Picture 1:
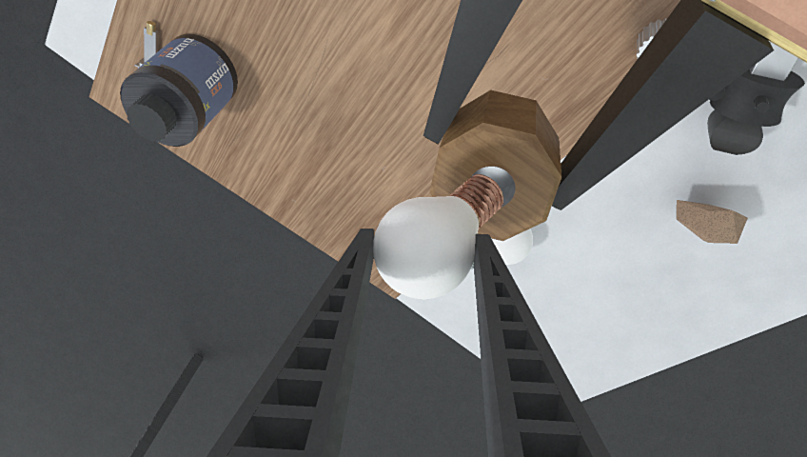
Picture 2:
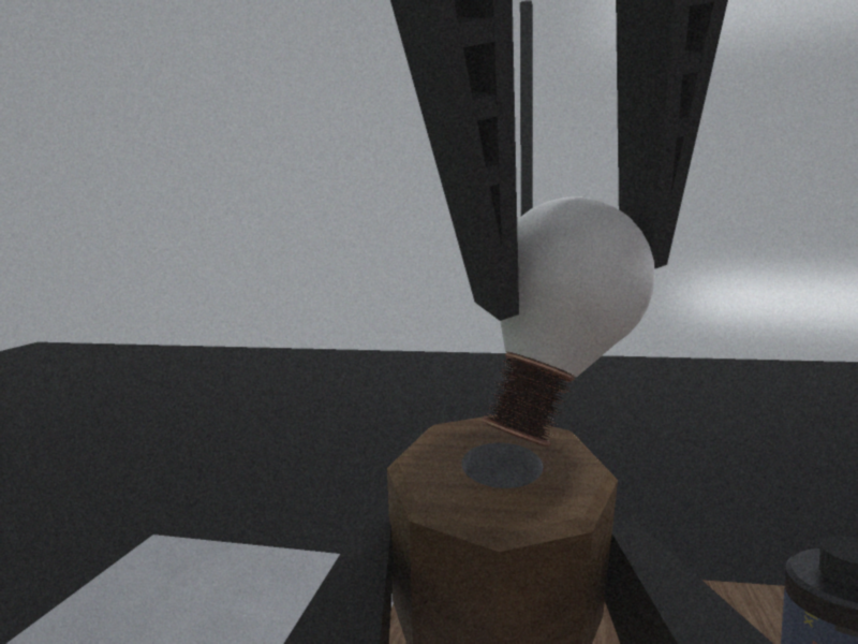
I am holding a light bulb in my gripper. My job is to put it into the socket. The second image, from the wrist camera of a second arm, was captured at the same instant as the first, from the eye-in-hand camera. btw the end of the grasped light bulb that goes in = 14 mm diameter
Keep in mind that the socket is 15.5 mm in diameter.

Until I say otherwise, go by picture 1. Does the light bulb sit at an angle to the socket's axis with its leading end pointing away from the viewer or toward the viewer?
Toward
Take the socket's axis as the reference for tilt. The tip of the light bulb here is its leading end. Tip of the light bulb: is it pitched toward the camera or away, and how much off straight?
Toward, 16°
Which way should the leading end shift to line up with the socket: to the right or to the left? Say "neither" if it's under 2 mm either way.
neither
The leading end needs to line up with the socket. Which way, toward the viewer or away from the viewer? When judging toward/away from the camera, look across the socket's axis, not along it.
Away
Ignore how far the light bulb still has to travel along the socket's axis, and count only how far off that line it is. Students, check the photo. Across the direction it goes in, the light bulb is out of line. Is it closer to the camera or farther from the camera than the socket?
Closer
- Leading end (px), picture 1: [486, 191]
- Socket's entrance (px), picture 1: [491, 188]
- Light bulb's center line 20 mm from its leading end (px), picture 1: [448, 226]
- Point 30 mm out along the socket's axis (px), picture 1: [484, 234]
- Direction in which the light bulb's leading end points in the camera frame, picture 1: [0.65, -0.55, 0.52]
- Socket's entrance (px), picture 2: [502, 464]
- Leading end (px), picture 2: [515, 434]
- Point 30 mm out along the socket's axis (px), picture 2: [506, 319]
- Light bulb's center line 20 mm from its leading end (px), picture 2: [551, 334]
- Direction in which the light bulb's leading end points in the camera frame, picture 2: [-0.35, 0.94, -0.06]
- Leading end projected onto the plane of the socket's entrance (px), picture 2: [513, 468]
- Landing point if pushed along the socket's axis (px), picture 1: [488, 181]
